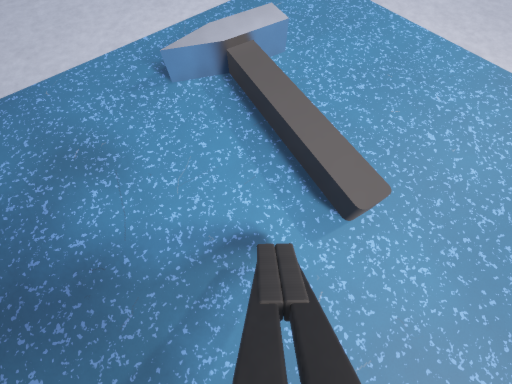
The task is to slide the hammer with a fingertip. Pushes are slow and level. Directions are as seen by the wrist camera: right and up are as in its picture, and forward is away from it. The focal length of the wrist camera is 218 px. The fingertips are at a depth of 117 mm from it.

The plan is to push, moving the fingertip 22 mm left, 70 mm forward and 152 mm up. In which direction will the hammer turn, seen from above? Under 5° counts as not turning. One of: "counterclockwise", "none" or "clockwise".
counterclockwise

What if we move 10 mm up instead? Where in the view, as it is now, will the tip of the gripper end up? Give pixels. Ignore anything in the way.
(274, 233)
